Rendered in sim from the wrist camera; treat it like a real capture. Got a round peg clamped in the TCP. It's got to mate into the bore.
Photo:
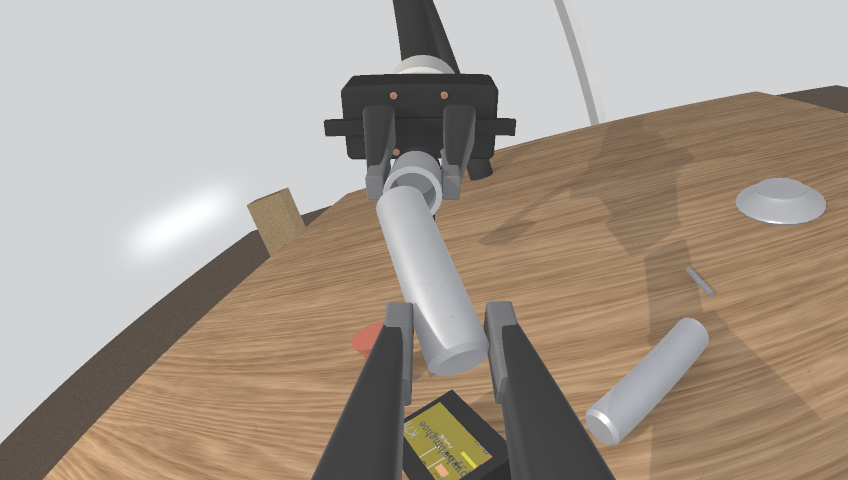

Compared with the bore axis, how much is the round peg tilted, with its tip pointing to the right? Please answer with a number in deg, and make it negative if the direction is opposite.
-23
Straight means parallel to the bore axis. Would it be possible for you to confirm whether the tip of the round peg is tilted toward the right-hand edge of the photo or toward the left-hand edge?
It is tilted toward the left-hand edge.
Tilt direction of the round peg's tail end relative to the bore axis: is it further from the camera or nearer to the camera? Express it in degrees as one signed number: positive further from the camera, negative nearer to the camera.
20
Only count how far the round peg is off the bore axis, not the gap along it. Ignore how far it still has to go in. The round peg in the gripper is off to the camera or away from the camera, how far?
To the camera, 1.1 mm.
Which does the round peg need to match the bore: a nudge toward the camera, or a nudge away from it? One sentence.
It needs a nudge away from the camera.
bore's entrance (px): (412, 195)
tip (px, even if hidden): (399, 202)
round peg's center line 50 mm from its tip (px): (433, 291)
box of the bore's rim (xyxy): [389, 172, 435, 217]
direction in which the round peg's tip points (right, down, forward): [-0.29, -0.71, 0.64]
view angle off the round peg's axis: 44°
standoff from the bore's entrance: 16.6 mm
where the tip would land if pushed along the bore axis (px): (401, 191)
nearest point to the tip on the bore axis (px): (410, 207)
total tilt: 30°
